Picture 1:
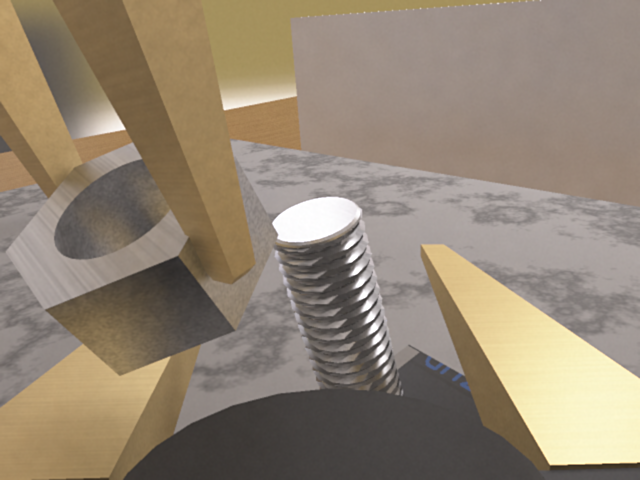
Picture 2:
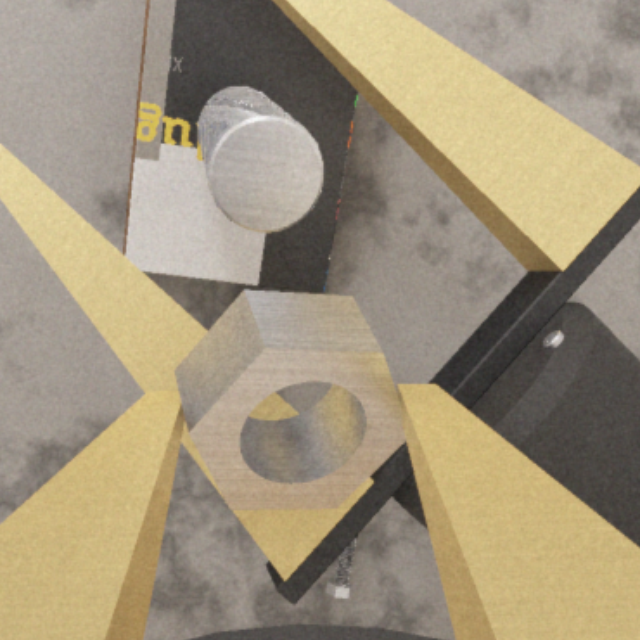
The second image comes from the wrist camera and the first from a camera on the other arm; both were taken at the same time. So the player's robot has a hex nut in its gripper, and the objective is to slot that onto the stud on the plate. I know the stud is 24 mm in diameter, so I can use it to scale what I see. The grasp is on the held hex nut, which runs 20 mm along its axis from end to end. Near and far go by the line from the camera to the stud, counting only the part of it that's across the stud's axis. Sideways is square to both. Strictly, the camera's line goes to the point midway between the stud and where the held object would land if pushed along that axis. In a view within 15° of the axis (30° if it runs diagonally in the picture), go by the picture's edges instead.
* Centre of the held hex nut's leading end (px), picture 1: [176, 277]
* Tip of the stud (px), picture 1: [313, 218]
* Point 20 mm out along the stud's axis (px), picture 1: [292, 142]
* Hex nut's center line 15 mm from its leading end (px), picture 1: [135, 225]
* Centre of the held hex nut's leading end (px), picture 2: [280, 372]
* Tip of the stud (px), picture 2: [267, 176]
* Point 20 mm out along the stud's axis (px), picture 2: [277, 193]
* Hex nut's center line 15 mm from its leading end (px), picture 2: [297, 417]
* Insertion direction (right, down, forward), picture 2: [-0.12, -0.36, 0.93]
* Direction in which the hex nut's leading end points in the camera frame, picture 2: [-0.23, -0.58, 0.78]
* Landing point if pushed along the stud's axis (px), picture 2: [276, 359]
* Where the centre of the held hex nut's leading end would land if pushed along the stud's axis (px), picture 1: [190, 309]

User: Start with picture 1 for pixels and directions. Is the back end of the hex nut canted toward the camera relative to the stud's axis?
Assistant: Yes

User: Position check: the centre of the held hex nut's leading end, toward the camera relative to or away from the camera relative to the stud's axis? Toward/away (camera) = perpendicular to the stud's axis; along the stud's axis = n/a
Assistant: Toward

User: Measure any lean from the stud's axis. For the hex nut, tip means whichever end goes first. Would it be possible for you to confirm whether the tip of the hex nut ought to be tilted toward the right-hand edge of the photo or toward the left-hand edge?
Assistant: It ought to be tilted toward the left-hand edge.

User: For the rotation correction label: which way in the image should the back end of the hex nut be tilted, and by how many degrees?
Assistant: Right, 9°
